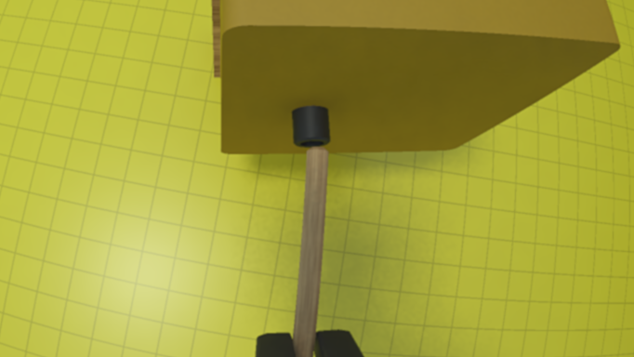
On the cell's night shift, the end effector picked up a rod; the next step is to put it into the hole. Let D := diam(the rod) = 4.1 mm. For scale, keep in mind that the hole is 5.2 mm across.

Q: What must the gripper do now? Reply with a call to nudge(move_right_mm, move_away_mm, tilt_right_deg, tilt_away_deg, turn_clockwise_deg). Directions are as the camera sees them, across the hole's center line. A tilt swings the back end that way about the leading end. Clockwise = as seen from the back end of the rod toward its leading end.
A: nudge(-1.1, 10.6, 6, 1, 0)
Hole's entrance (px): (312, 143)
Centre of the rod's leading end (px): (317, 148)
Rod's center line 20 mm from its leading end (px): (311, 253)
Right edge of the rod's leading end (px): (325, 148)
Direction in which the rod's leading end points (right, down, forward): [0.10, -0.95, 0.29]
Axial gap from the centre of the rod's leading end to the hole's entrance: 3.6 mm
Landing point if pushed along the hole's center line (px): (316, 130)
